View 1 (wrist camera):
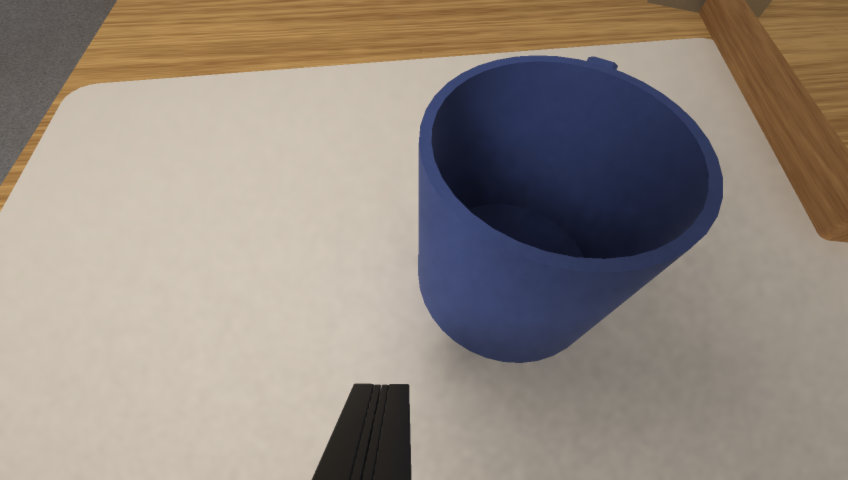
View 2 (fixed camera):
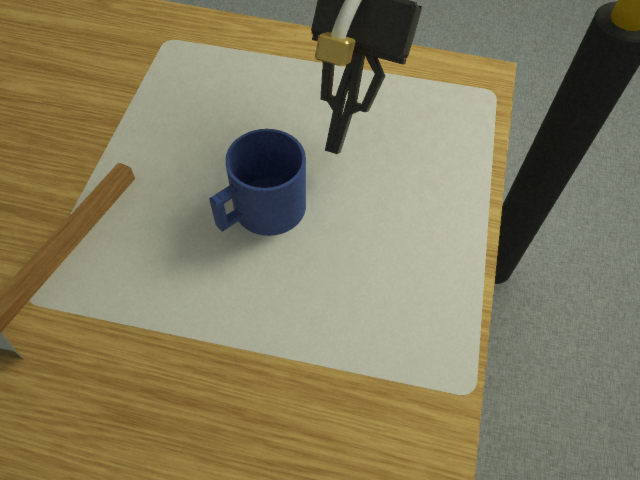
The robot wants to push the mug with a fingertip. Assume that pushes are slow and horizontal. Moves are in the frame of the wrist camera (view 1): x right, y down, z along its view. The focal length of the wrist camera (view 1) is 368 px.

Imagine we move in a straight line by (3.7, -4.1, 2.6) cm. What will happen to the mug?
It slides along with almost no turn.

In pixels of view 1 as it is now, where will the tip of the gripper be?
(497, 257)

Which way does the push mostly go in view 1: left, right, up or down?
up

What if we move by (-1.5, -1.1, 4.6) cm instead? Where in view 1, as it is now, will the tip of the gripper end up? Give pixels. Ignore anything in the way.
(356, 330)

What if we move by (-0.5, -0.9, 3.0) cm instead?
(376, 346)

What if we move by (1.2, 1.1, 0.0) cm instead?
(425, 454)

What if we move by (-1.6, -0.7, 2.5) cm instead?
(341, 358)
